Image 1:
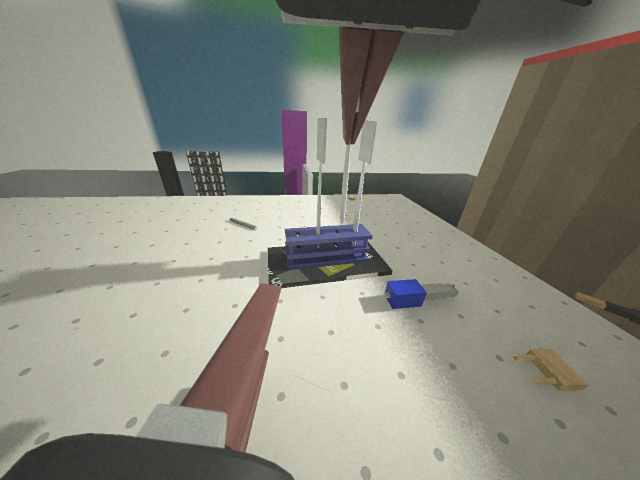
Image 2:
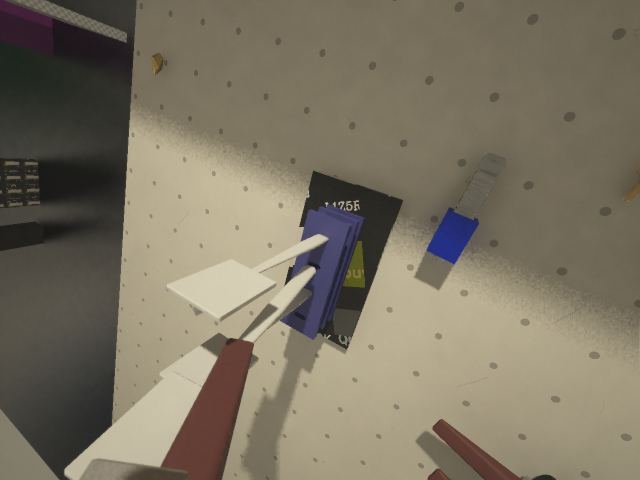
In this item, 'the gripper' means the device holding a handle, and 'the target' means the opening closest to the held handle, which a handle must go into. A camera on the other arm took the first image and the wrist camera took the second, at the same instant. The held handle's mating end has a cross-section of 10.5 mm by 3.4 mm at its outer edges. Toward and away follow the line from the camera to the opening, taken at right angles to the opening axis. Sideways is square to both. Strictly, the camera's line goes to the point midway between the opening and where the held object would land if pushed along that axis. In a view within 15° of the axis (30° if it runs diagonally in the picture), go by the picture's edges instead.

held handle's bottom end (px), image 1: [341, 222]
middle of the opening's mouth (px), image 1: [337, 231]
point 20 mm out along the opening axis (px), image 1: [338, 216]
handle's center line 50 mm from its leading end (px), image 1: [345, 184]
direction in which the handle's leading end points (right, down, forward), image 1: [-0.02, 0.79, 0.61]
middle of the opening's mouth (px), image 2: [314, 265]
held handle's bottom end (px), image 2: [311, 267]
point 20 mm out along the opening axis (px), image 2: [302, 273]
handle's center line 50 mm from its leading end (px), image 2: [282, 300]
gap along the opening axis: 13 mm
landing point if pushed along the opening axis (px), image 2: [318, 262]
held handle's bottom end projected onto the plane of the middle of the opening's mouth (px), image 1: [340, 232]
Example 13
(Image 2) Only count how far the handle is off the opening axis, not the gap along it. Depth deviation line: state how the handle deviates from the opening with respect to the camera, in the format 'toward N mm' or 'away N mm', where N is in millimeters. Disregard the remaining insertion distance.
toward 5 mm
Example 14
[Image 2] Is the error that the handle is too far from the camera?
No
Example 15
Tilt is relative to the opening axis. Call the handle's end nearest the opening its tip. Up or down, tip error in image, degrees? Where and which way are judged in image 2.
Up 8°
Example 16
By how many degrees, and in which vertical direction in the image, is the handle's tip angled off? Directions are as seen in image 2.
8° up
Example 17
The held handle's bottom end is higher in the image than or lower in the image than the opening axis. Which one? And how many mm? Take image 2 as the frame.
0 mm
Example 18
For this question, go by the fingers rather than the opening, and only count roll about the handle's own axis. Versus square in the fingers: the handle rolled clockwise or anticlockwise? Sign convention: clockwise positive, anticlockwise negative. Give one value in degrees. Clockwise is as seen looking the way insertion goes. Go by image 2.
0
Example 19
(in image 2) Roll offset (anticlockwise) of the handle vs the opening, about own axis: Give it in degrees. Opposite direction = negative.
0
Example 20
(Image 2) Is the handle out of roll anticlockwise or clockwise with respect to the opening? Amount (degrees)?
0°
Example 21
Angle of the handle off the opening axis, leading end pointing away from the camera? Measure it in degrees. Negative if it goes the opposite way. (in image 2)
2
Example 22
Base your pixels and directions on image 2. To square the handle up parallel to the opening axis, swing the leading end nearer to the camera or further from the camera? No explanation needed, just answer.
nearer
